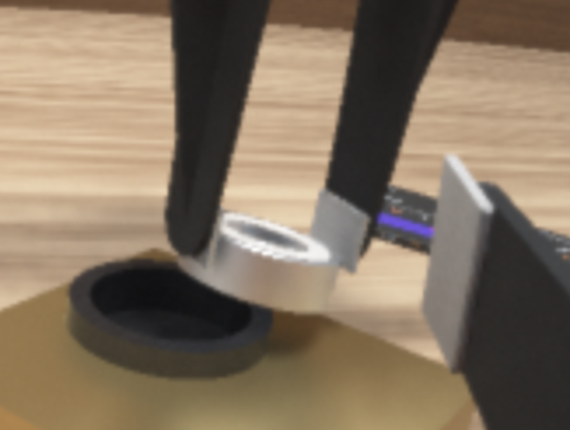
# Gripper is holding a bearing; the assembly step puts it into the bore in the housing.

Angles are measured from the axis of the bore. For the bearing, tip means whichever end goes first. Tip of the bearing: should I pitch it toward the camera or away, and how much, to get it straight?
Away, 9°

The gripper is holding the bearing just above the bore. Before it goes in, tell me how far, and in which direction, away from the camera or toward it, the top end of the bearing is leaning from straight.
9 degrees, away from the camera

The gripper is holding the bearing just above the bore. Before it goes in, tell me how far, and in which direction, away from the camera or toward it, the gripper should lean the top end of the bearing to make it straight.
9 degrees, toward the camera

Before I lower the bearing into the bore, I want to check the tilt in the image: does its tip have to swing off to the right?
Yes

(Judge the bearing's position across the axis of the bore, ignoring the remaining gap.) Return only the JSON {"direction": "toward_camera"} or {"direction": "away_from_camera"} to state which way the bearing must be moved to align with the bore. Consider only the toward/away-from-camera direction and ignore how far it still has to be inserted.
{"direction": "toward_camera"}

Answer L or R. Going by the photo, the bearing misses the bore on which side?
R
